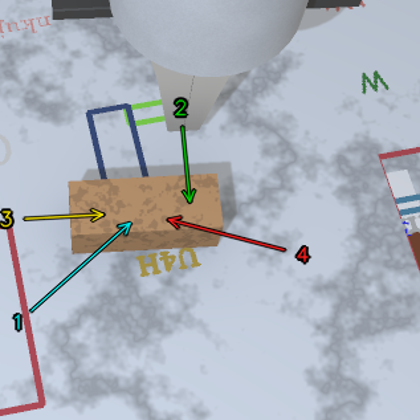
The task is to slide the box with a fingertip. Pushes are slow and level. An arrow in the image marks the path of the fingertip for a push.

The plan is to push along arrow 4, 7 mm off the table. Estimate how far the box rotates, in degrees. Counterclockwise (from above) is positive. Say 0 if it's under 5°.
0

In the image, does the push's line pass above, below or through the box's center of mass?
Through it

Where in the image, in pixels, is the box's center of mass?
(143, 214)
